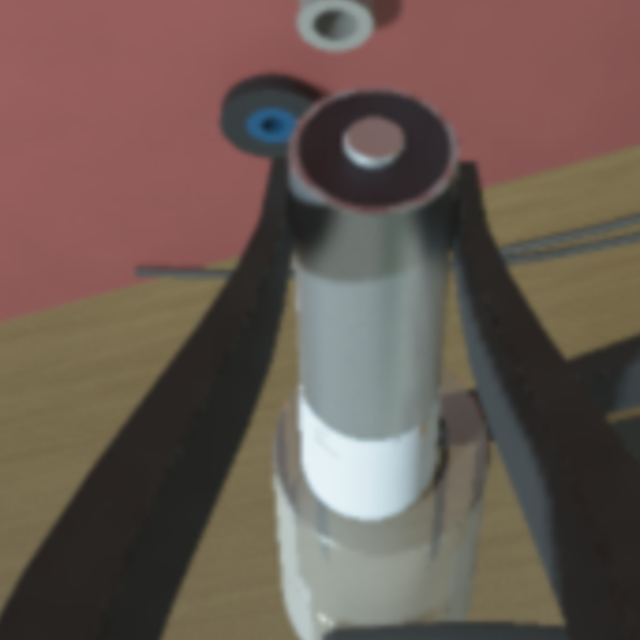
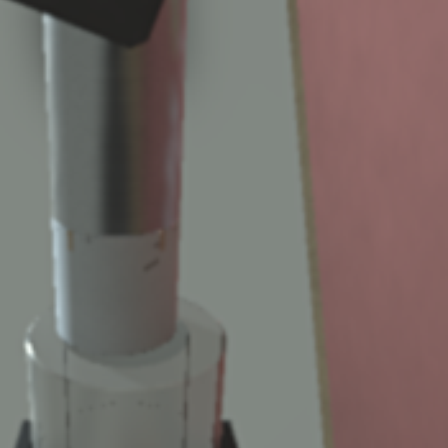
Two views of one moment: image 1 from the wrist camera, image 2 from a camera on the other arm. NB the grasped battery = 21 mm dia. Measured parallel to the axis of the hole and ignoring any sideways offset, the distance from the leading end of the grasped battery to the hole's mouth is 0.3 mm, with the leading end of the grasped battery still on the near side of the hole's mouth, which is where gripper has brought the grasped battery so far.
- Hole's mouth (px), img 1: [381, 443]
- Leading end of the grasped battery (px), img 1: [369, 451]
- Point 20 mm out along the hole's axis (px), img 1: [383, 370]
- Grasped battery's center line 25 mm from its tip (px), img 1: [371, 359]
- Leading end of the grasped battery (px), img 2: [117, 326]
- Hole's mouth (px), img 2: [126, 333]
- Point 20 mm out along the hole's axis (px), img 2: [126, 226]
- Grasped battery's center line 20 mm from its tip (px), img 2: [116, 220]
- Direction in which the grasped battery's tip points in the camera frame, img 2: [0.00, 0.91, 0.42]
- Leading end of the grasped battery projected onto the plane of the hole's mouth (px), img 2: [117, 327]
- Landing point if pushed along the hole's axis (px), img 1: [369, 452]
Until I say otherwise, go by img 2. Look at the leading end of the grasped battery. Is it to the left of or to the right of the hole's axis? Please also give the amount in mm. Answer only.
2 mm left
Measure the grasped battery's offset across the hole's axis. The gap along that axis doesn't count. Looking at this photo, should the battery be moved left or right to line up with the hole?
It should be moved right.
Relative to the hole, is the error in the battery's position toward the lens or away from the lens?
Away from the lens
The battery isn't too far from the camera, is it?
Yes, it is.
